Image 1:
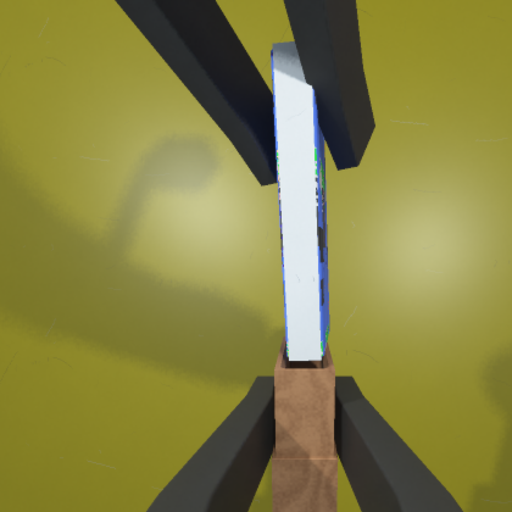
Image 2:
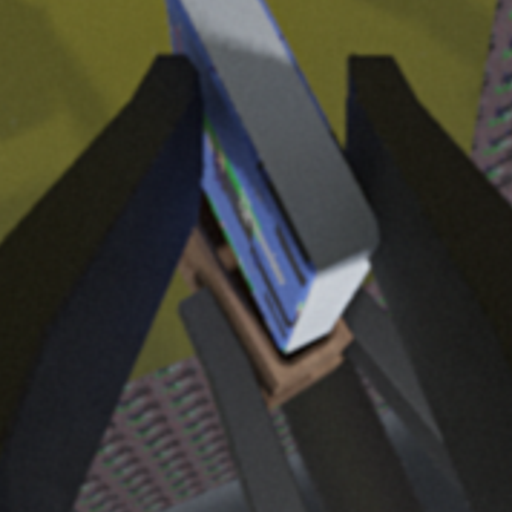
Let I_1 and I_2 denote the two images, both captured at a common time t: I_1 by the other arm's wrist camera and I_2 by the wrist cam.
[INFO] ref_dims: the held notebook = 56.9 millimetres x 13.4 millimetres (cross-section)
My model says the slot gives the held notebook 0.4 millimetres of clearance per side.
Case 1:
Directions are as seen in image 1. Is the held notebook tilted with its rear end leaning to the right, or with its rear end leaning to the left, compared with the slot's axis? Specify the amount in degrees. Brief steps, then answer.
Leading end at (311, 344)
50 mm back along its center line: (306, 218)
If it were straight, that would be at (312, 218)
The difference has a component of 5.3 px to the left
At about 2.56 px/mm, that's 5.3 / 2.56 = 2.1 mm
Its rear end leans asin(2.1 / 50) = 2° that way, so its leading end points to the right
Answer: 2° left

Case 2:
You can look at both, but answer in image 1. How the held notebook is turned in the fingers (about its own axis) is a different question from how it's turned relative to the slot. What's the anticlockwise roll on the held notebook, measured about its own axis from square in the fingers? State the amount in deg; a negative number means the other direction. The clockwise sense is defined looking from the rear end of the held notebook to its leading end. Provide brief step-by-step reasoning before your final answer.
Across its leading end, its midline runs from (298, 344) to (325, 343)
Square in the fingers, that would run from (300, 343) to (323, 345)
So it's rolled about 26° anticlockwise
Answer: 26

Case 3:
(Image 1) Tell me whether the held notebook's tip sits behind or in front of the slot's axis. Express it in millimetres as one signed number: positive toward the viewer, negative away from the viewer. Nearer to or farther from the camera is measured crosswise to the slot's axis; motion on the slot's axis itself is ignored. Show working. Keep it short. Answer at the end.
Image 1: leading end at (311, 344), slot at (304, 350)
Image 2: leading end at (255, 235), slot at (247, 246)
Let g be the gap along the axis, d the offset away from image 1's camera, and s the offset to the right in image 1
s ≈ 2.8 mm
In image 1 it looks 2.7 mm out along the axis: 0.98 g + 0.21 d = 2.7
In image 2 it looks 3.1 mm out along the axis: 0.24 g + 0.73 d + 0.64 s = 3.1
Solving: g = 2.6 mm, d = 1.0 mm
Answer: -1.0

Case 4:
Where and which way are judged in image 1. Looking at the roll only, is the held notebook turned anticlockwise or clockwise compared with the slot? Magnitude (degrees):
5° clockwise

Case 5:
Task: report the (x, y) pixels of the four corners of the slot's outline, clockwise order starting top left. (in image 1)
(290, 337), (319, 337), (324, 367), (284, 367)

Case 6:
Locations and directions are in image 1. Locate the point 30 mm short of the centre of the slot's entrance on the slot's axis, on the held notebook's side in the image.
(304, 277)

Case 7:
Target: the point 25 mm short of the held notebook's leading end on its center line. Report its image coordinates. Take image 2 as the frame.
(258, 209)

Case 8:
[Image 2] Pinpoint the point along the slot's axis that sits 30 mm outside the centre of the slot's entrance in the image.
(253, 213)

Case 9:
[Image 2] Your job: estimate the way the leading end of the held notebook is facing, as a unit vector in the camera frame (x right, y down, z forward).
[-0.04, 0.39, 0.92]

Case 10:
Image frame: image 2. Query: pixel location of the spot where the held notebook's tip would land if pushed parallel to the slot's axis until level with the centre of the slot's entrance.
(255, 237)

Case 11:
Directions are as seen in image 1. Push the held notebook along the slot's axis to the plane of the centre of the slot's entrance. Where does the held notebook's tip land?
(311, 350)

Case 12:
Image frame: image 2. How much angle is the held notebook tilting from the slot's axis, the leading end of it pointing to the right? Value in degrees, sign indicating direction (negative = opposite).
2
